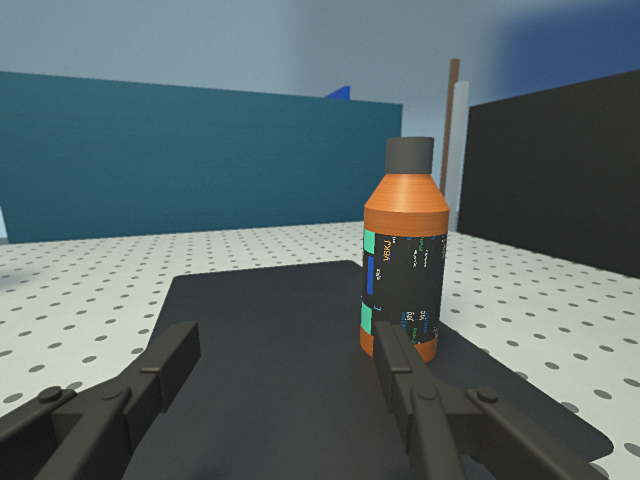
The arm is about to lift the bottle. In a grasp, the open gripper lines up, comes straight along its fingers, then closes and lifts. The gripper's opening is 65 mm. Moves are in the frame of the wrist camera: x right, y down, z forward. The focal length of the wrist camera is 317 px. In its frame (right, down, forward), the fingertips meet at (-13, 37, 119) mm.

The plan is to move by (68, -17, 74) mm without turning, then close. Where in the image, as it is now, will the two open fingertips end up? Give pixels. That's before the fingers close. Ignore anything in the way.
(357, 273) and (464, 273)

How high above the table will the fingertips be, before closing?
58 mm

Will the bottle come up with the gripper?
No.

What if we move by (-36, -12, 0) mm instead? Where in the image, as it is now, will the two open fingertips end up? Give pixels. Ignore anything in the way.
(104, 308) and (278, 308)

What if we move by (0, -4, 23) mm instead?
(219, 314) and (364, 314)
